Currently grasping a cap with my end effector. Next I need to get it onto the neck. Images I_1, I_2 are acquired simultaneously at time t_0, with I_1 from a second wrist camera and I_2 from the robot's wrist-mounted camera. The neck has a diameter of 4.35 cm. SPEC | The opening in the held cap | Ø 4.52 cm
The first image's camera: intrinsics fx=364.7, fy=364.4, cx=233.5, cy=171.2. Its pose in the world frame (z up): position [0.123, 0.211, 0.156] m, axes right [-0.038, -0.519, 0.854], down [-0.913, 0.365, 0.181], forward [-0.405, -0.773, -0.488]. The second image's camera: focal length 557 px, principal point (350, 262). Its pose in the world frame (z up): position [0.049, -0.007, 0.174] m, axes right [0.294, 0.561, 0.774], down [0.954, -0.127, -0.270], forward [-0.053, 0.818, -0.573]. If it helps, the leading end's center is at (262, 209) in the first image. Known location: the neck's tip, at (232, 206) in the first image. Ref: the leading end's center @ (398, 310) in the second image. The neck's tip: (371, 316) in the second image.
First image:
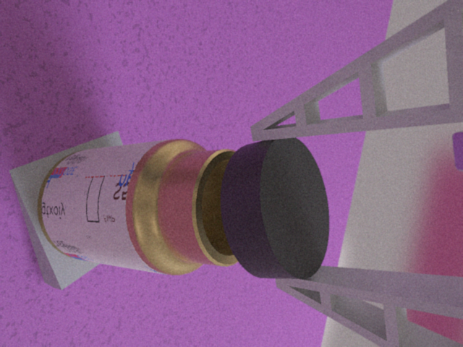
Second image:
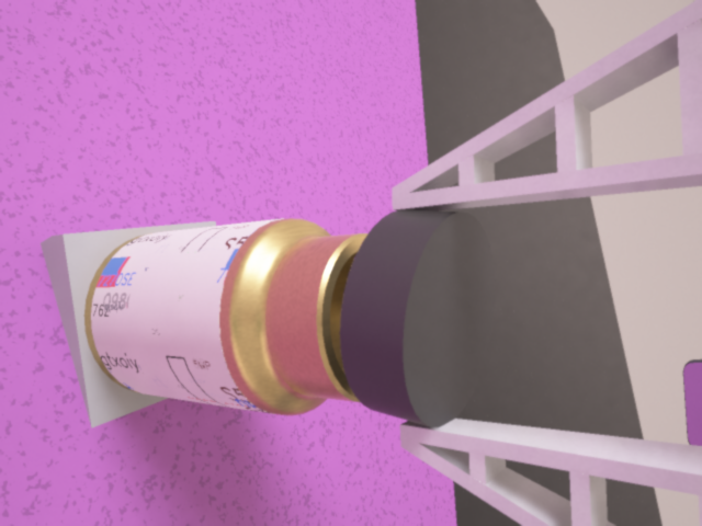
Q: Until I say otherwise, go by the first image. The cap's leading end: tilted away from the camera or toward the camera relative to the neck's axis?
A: away
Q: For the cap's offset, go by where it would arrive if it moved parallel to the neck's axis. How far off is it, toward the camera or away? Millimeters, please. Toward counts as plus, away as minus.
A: -4 mm
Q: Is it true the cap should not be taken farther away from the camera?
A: Yes
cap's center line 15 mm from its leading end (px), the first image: (299, 204)
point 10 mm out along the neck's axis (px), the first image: (255, 207)
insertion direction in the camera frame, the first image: [-0.82, 0.04, 0.57]
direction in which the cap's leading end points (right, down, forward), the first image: [-0.79, 0.16, 0.59]
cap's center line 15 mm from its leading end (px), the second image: (455, 319)
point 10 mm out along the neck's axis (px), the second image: (405, 317)
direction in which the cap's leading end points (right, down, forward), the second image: [-0.82, -0.09, 0.56]
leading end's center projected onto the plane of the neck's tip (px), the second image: (362, 309)
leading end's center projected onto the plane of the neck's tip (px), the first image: (239, 208)
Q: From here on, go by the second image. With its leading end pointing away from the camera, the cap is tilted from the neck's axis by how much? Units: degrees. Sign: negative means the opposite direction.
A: -1
